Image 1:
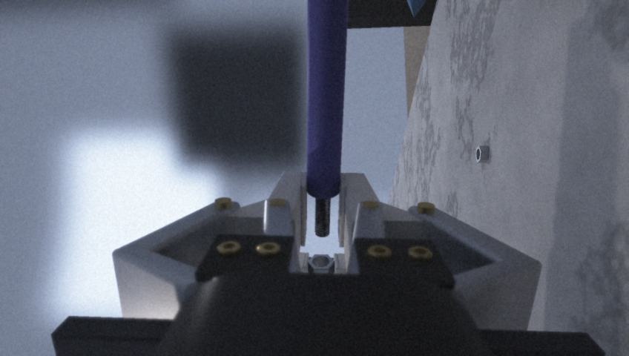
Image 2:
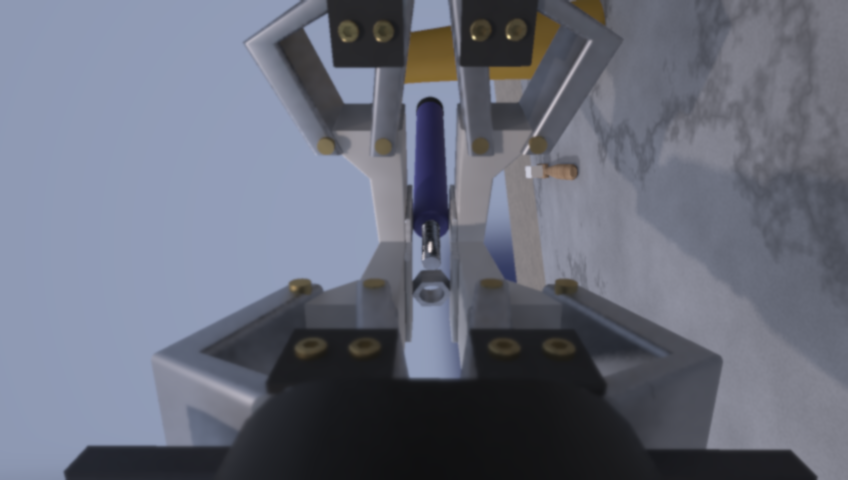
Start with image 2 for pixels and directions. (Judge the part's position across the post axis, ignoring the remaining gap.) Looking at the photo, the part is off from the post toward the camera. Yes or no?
Yes

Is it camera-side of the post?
Yes.
